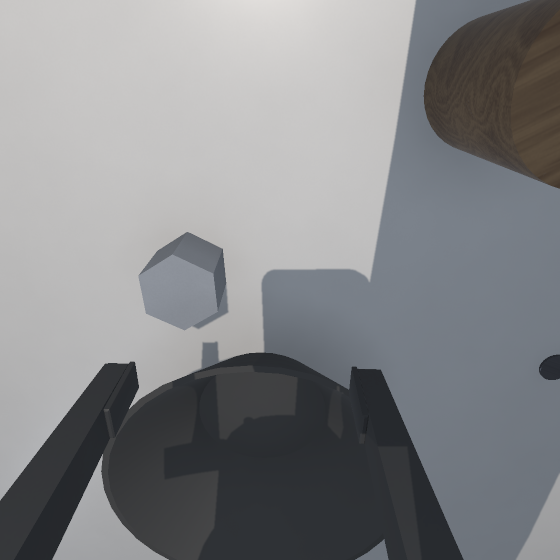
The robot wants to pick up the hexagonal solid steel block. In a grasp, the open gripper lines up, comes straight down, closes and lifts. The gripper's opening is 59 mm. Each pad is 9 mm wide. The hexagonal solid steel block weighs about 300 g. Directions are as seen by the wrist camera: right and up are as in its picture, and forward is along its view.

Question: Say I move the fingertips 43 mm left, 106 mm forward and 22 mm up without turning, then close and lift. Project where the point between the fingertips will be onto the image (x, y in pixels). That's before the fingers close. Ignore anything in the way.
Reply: (180, 288)

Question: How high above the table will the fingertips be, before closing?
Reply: 19 mm

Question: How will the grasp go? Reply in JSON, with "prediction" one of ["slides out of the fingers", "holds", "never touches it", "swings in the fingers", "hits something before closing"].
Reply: {"prediction": "holds"}
